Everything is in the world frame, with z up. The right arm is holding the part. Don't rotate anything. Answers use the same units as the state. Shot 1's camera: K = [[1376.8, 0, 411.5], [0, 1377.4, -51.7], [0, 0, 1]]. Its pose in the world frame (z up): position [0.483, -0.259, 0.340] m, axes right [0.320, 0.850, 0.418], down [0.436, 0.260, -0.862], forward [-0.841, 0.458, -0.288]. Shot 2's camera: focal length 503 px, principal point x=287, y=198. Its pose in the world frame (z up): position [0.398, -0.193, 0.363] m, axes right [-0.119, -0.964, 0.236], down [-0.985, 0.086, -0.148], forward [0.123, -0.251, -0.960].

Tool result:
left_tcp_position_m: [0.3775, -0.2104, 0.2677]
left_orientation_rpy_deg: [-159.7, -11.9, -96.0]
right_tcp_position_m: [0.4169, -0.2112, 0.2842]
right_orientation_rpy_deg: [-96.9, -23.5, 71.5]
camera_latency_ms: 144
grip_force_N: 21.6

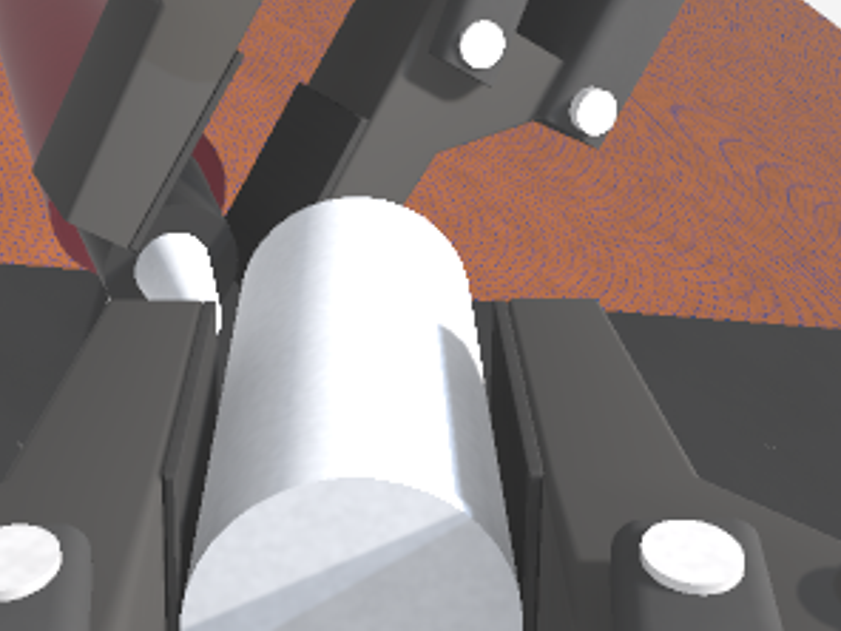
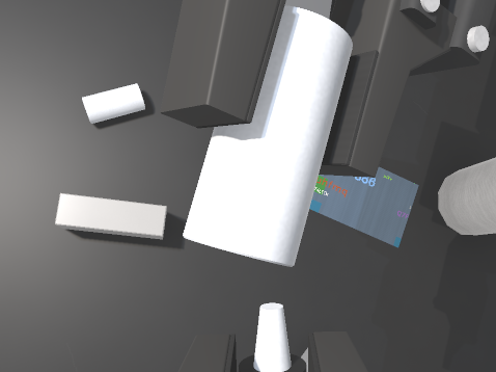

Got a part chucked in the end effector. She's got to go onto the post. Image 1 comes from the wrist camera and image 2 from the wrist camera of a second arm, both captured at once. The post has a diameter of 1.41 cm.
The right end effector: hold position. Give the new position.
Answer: [0.4169, -0.2112, 0.2842]
